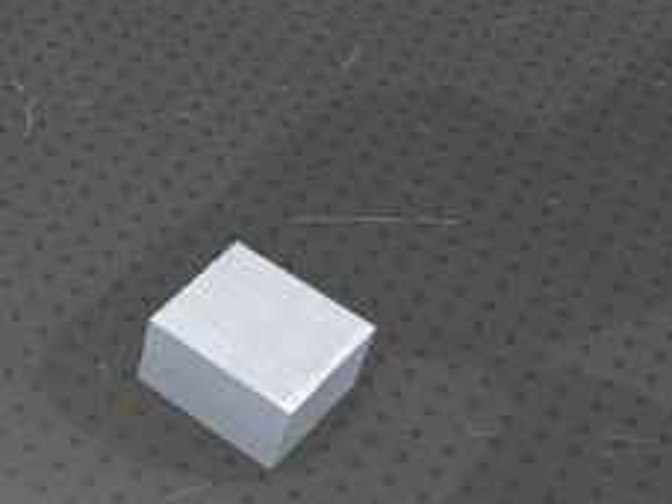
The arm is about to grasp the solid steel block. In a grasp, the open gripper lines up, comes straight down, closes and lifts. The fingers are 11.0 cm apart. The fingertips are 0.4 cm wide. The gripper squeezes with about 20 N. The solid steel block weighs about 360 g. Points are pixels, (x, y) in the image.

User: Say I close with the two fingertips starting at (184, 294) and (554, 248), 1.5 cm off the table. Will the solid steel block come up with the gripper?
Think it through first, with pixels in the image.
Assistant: Way in: clear.
The fingers overlap it by 1.1 cm from their tips.
They only catch its edge, so the first finger pushes it aside.
Answer: No
